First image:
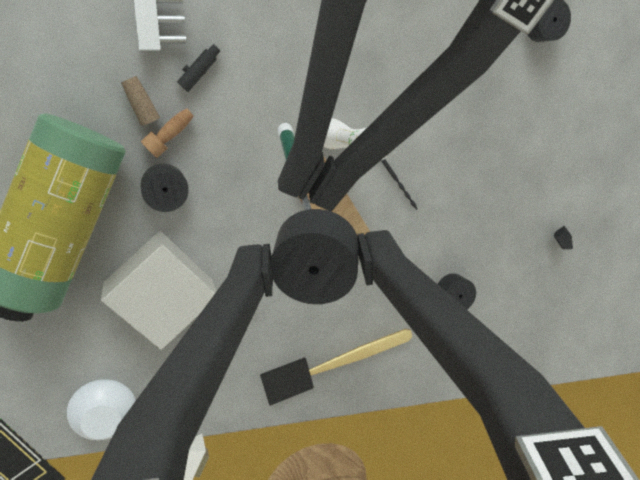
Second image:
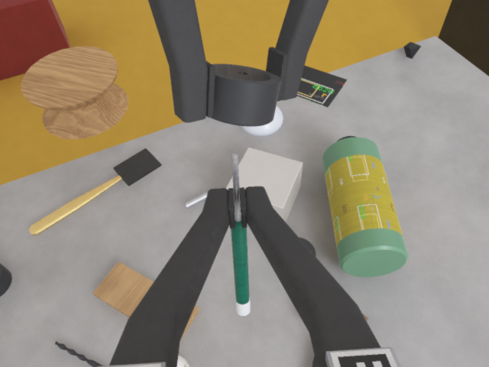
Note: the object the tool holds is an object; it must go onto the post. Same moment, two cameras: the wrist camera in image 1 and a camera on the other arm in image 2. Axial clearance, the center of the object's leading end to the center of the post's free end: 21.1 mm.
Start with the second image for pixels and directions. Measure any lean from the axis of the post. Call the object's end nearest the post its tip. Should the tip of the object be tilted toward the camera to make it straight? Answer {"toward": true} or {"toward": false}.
{"toward": false}
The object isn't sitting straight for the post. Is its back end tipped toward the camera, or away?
Away
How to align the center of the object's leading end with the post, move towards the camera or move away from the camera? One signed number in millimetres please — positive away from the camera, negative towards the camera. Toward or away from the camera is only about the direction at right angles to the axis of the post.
2.3
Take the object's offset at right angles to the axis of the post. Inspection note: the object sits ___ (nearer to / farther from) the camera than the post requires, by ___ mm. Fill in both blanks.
Nearer to, 2.3 mm
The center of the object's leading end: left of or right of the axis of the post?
Right
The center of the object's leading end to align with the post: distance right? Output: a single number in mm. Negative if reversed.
-2.1
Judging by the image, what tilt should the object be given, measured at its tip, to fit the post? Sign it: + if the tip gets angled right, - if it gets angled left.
11°
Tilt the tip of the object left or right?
Right
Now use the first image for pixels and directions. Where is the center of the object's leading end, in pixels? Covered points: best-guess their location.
(317, 243)
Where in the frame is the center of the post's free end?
(311, 222)
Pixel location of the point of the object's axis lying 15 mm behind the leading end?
(314, 266)
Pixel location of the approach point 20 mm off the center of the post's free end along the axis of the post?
(319, 248)
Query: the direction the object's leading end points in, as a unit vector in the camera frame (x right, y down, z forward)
[0.08, -0.55, 0.83]
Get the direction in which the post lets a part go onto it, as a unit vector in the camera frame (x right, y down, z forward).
[-0.16, -0.52, 0.84]
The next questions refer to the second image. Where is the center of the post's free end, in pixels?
(234, 154)
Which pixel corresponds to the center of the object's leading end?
(237, 114)
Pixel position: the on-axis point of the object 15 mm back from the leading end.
(242, 78)
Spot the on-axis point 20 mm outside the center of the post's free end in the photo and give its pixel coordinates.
(232, 114)
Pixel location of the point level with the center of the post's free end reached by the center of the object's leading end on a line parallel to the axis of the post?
(239, 157)
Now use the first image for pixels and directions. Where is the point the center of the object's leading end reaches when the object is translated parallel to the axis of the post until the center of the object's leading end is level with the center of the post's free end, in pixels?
(309, 216)
